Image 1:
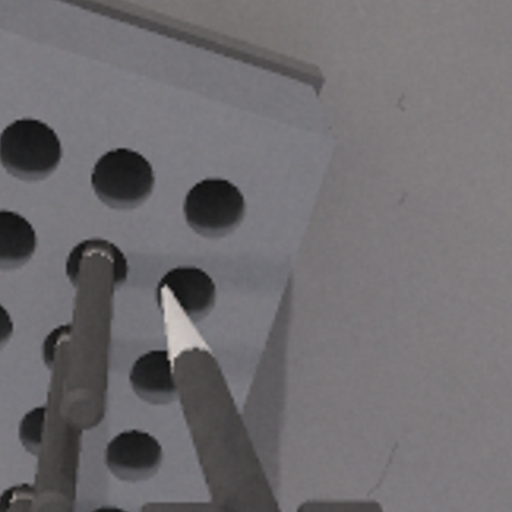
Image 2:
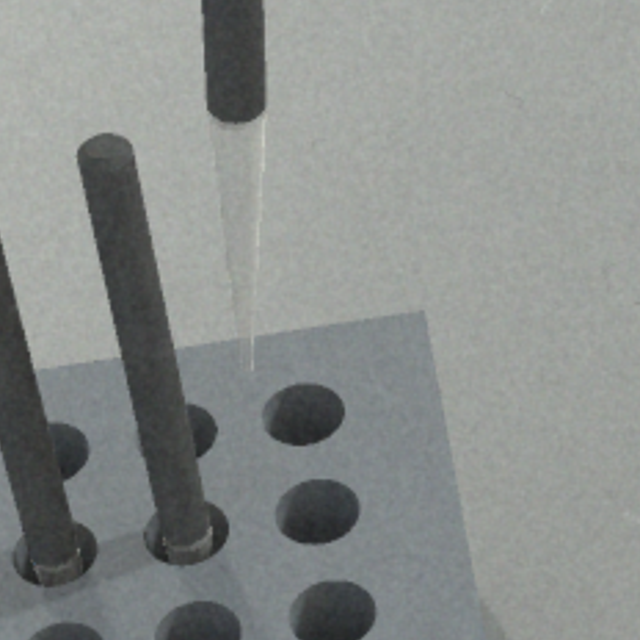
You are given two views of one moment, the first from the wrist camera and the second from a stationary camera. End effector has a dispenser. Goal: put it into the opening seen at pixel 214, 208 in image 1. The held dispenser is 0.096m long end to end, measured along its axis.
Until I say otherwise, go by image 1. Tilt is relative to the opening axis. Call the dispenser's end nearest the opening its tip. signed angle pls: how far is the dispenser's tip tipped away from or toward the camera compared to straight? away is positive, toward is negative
+4°
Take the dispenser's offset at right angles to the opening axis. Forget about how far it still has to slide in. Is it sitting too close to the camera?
No
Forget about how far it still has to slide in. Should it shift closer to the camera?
Yes
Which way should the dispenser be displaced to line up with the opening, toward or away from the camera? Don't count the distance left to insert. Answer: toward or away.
toward
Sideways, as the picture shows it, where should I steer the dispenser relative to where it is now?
Further right
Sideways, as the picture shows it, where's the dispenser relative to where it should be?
Too far left
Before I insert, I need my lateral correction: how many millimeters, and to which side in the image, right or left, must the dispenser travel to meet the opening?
8 mm, right
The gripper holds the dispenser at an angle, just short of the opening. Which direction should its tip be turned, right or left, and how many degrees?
Right, 5 degrees
